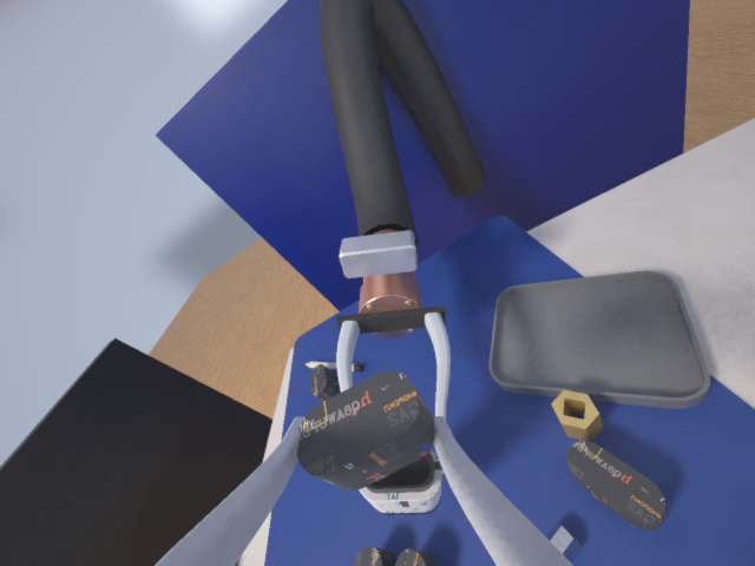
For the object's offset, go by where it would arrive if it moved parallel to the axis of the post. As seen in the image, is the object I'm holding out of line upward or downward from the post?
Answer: downward
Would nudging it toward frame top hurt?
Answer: No
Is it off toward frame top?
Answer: No
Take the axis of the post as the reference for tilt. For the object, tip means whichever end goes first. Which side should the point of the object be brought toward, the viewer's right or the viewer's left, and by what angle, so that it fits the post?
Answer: The viewer's left, 13°
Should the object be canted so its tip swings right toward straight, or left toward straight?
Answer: Left
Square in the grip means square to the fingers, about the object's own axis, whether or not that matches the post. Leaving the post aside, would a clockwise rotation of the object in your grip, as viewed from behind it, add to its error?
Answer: No
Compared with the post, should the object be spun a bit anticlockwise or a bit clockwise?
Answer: clockwise
